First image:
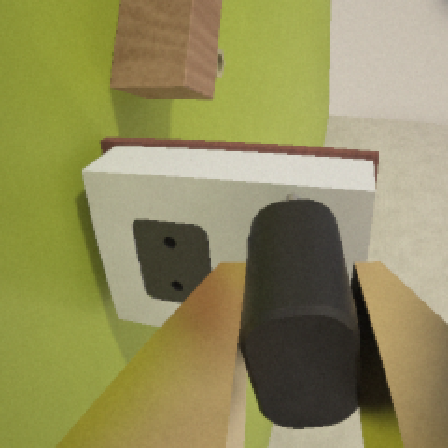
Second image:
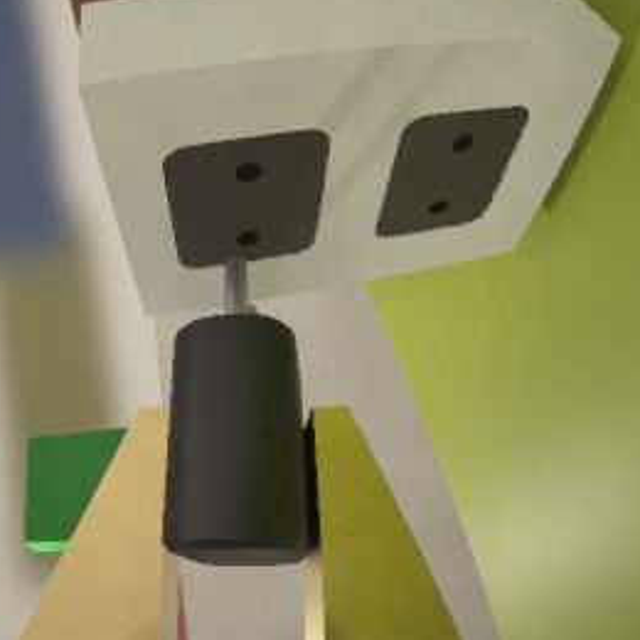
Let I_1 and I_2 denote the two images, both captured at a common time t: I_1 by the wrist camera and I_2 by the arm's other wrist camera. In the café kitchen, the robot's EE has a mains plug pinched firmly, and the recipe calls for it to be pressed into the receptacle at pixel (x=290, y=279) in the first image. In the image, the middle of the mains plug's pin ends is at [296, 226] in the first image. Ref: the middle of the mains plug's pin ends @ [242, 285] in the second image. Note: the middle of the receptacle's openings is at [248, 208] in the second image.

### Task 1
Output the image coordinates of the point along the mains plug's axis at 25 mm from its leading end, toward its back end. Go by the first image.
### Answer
[299, 280]
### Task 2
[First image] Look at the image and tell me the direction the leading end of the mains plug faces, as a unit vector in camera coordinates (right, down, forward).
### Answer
[0.00, -0.49, 0.87]
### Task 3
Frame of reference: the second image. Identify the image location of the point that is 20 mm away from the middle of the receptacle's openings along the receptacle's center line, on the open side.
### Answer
[271, 300]
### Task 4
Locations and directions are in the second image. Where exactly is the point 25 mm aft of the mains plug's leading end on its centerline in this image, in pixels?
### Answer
[243, 394]
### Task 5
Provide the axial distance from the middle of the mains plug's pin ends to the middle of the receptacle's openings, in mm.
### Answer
3 mm
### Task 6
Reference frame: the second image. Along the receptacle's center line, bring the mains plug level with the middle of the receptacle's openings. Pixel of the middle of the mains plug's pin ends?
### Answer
[240, 274]
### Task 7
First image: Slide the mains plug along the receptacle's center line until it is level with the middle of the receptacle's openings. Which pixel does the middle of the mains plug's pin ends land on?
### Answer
[297, 222]
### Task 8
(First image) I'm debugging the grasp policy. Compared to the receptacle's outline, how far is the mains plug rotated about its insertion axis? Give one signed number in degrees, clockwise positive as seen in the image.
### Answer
-8°
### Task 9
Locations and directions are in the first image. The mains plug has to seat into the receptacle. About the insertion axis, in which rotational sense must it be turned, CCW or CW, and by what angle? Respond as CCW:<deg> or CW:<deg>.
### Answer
CW:8
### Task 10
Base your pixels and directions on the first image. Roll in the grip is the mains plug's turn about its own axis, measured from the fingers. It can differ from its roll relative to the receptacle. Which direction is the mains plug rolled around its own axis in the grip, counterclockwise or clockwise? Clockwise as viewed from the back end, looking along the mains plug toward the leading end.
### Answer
counterclockwise
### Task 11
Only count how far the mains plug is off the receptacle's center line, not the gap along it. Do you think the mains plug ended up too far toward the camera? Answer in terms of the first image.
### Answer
Yes
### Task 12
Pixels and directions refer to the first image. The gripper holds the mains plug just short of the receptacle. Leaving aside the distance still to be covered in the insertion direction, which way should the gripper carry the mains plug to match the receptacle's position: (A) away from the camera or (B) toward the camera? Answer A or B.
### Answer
A
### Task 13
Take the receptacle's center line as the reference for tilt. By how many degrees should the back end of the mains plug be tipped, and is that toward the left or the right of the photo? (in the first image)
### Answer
10°, toward the left.
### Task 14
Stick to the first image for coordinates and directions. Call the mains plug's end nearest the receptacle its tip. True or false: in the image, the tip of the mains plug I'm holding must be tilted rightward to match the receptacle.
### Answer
True
